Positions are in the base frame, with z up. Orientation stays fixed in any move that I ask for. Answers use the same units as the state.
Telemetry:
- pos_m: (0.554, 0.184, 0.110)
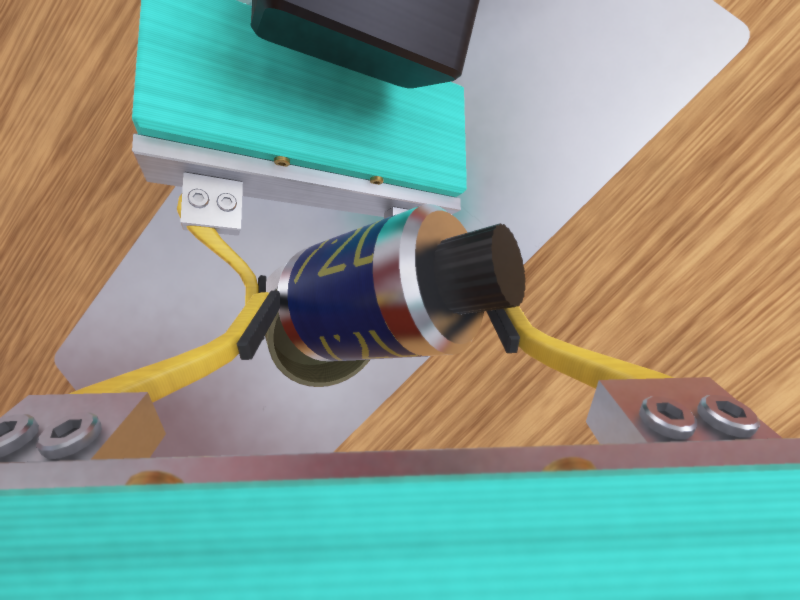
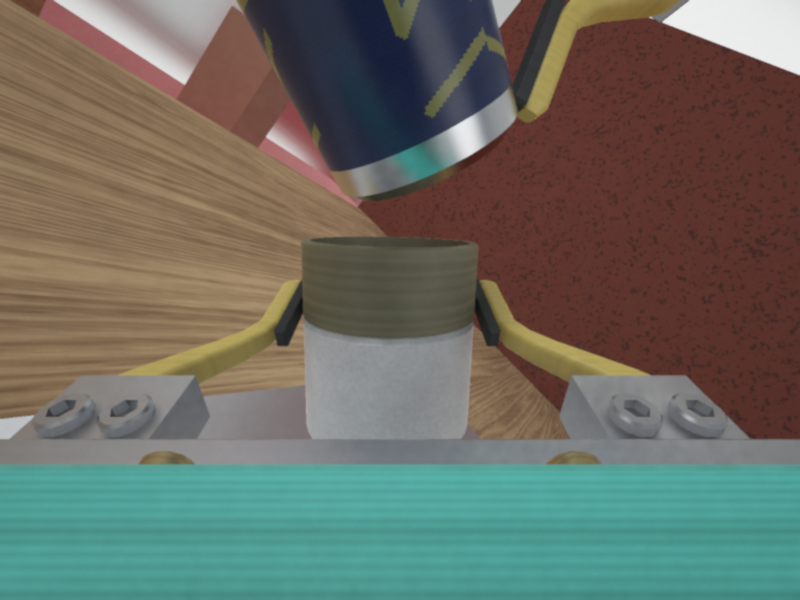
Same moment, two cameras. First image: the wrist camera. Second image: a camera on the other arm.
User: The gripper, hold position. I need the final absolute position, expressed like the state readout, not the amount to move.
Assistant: (0.554, 0.184, 0.110)
